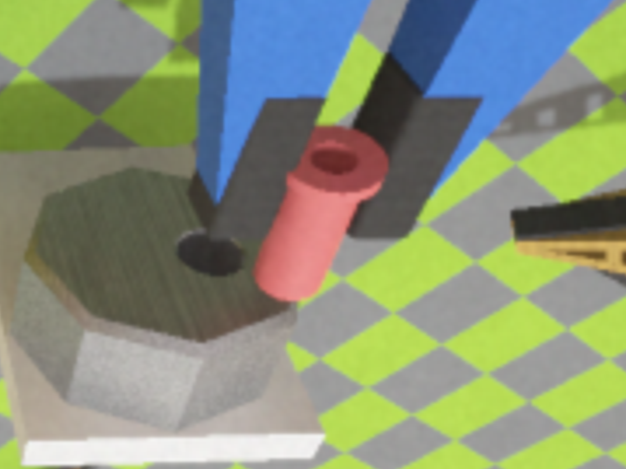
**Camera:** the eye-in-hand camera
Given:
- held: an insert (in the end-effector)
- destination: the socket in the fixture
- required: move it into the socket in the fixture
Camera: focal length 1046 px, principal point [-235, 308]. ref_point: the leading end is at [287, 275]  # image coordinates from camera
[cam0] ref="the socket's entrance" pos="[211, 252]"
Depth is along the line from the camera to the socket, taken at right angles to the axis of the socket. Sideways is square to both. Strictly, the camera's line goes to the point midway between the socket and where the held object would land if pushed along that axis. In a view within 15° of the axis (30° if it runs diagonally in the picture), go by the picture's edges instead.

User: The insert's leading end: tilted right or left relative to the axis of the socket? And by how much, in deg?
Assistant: 2 degrees right
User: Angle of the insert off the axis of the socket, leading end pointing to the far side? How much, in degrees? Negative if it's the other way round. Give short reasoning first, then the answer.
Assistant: Leading end at [287, 275]
20 mm back along its center line: [322, 186]
If it were straight, that would be at [332, 175]
The difference has a component of 11.5 px to the near side
At about 4.21 px/mm, that's 11.5 / 4.21 = 2.7 mm
Its back end leans asin(2.7 / 20) = 8° that way, so its leading end points to the far side
Answer: +8
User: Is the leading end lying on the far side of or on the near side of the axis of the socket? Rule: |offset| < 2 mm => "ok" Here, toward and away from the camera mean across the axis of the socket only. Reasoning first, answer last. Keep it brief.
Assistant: Leading end at [287, 275], socket at [211, 252]
Gap along the axis ≈ 4.9 mm
Pushed straight in, it lands at [278, 297]
Its miss has a component of 22.4 px to the near side
Scale that way ≈ 4.05 px/mm
Offset = 22.4 / 4.05 = 5.5 mm
Answer: Near side
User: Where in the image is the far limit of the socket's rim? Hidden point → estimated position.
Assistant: [219, 233]
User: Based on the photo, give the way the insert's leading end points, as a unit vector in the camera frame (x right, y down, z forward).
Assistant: [0.14, 0.61, 0.78]
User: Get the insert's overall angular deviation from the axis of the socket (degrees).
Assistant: 8
